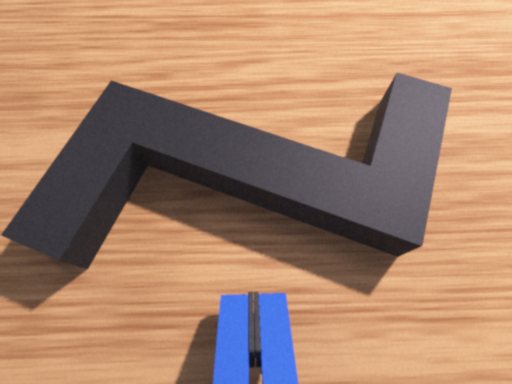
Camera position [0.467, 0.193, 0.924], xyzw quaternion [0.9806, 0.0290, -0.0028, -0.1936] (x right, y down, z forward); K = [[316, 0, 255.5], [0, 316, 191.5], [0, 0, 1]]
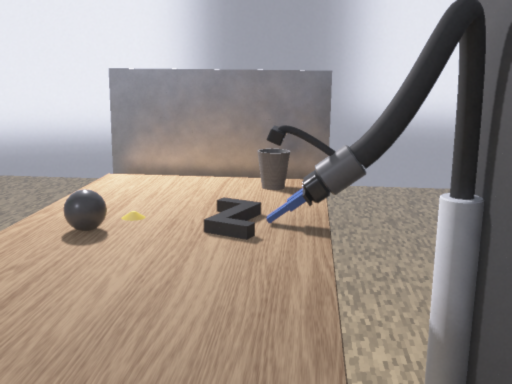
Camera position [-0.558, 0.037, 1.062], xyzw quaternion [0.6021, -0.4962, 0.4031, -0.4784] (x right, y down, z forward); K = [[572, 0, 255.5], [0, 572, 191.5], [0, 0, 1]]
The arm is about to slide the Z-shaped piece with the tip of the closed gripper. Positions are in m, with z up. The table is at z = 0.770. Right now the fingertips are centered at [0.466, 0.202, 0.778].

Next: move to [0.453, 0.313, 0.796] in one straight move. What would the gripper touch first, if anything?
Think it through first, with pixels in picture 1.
Path of the gripper's tip: [253, 299] to [241, 69]
Height above the table: 0.008 m to 0.026 m
After 0.042 m, a finger hits the Z-shaped piece at [278, 197].
Answer: The Z-shaped piece
